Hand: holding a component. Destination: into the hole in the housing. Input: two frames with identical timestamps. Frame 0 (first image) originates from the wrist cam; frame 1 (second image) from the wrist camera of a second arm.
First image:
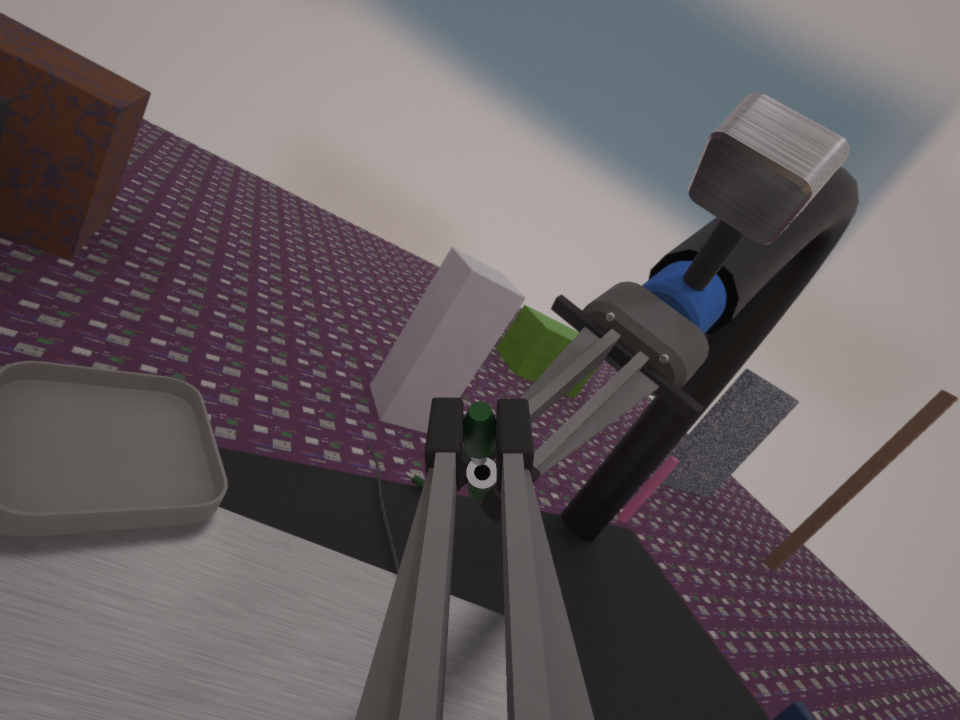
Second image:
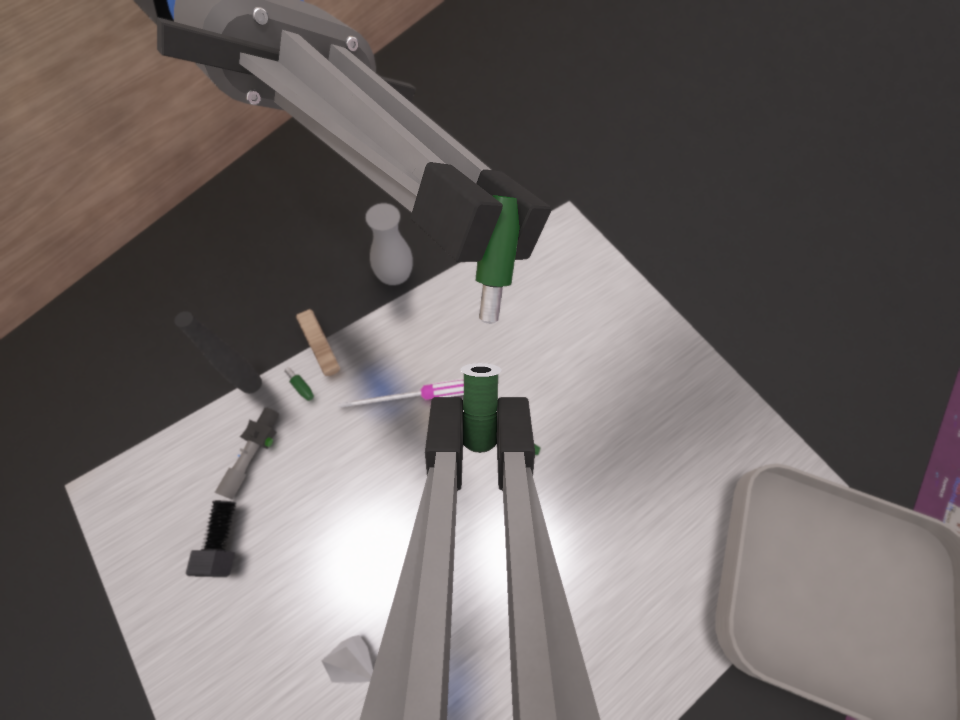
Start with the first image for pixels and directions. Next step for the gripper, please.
Swing the component's rear end 3° right and 6° towards the camera, pivoting on its tip. Shift the component 1.8 mm right and 0.5 mm towards the camera. Then push it straight in.
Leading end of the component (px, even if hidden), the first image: (479, 458)
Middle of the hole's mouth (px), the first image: (482, 472)
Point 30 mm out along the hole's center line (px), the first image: (486, 444)
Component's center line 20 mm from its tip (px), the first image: (479, 431)
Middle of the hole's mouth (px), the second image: (481, 369)
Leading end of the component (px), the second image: (488, 321)
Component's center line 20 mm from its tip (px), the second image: (497, 247)
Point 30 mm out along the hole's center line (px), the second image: (483, 261)
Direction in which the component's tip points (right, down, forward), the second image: [-0.11, 0.93, 0.35]
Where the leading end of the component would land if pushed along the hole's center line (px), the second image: (487, 369)
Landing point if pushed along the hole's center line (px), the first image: (477, 470)
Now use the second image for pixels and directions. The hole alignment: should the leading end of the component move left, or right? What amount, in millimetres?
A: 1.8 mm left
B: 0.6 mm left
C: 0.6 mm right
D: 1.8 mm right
A
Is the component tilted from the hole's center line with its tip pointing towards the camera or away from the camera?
Away
